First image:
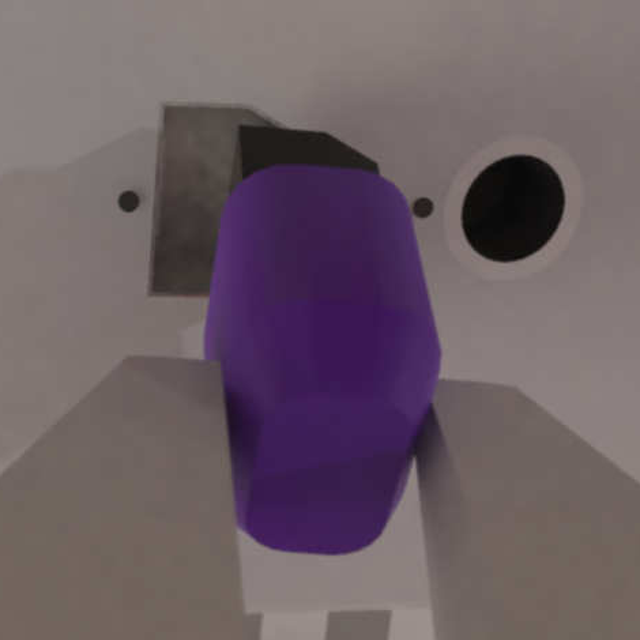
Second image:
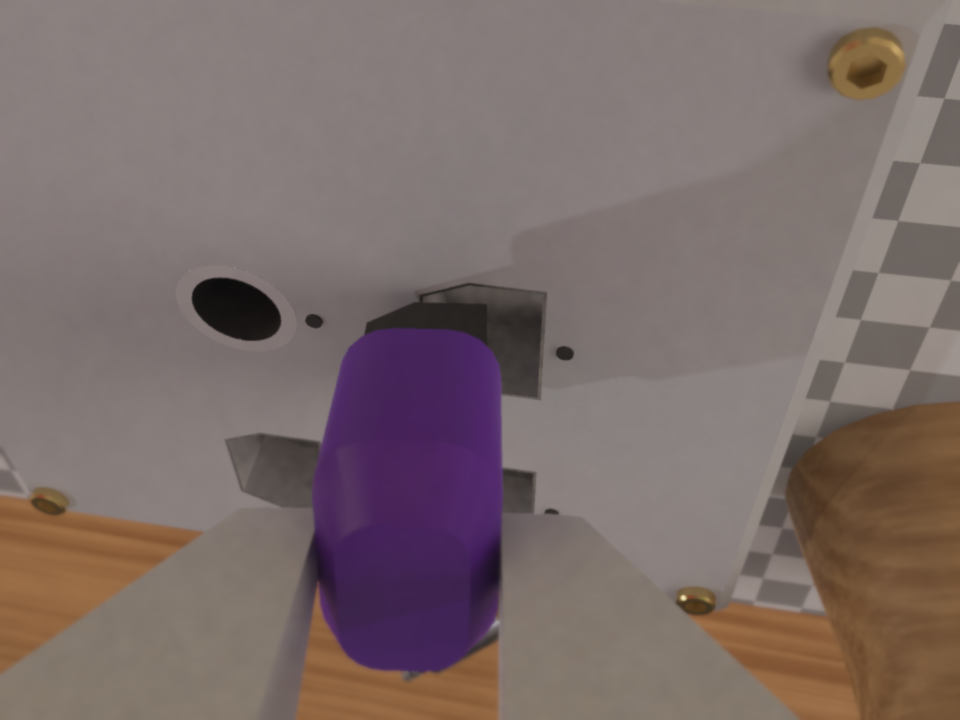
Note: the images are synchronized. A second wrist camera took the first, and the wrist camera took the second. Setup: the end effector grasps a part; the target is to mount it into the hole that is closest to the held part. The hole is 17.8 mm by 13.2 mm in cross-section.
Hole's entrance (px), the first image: [225, 203]
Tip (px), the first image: [295, 214]
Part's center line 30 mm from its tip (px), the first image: [319, 424]
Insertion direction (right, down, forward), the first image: [-0.16, -0.41, 0.90]
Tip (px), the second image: [426, 371]
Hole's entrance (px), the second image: [482, 341]
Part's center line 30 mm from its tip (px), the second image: [408, 551]
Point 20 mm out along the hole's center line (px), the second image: [448, 488]
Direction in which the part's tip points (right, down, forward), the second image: [0.01, -0.51, 0.86]
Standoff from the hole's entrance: 5.1 mm
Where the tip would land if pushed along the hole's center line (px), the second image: [436, 337]
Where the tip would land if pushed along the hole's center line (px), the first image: [280, 201]

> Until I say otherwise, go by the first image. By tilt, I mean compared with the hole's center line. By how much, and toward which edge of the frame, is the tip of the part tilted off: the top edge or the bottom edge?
19° toward the top edge

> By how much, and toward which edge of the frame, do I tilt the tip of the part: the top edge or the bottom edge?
19° toward the bottom edge

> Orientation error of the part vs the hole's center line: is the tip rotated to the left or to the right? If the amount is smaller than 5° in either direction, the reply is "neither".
Right

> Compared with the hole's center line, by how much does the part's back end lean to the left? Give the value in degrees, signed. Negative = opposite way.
10

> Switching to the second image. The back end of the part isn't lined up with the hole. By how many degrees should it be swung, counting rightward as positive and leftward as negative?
-5°

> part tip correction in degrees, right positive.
5
